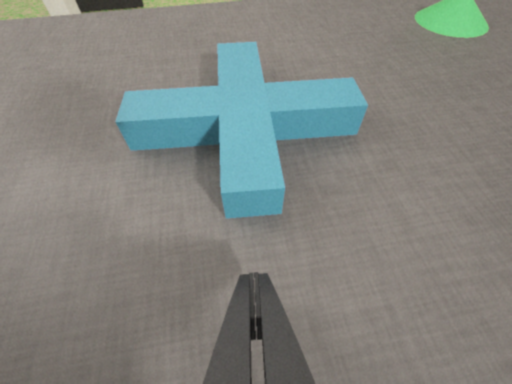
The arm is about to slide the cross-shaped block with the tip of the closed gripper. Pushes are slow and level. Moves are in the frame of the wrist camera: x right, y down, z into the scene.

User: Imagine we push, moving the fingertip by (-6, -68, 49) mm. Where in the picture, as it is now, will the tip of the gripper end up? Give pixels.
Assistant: (243, 127)

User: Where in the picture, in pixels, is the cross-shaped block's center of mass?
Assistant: (243, 113)

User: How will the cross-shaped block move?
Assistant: It slides along with almost no turn.

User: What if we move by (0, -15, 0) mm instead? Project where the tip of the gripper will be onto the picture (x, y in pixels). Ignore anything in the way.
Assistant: (254, 241)

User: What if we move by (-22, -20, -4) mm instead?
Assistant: (189, 226)

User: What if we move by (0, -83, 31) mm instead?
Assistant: (254, 85)

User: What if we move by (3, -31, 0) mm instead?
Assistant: (261, 196)

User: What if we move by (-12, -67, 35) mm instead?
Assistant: (231, 122)
